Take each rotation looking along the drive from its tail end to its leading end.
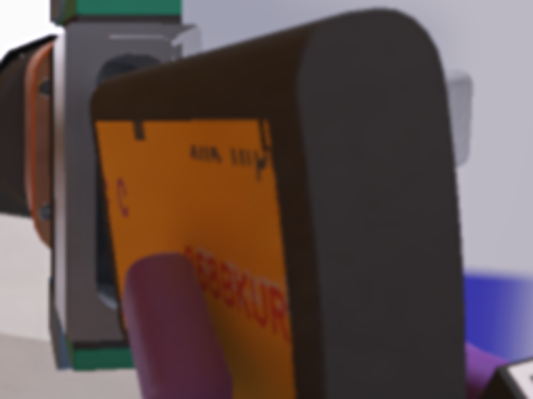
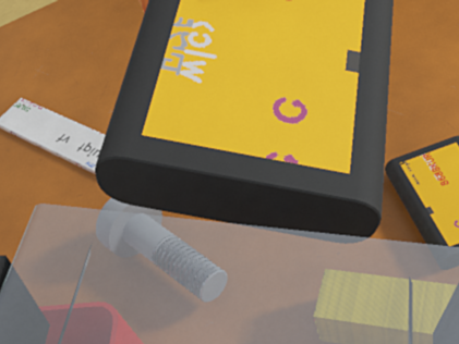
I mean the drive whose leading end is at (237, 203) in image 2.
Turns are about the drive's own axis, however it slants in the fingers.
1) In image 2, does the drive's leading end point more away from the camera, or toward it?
Toward
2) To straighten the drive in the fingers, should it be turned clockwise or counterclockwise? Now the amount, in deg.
8 degrees clockwise
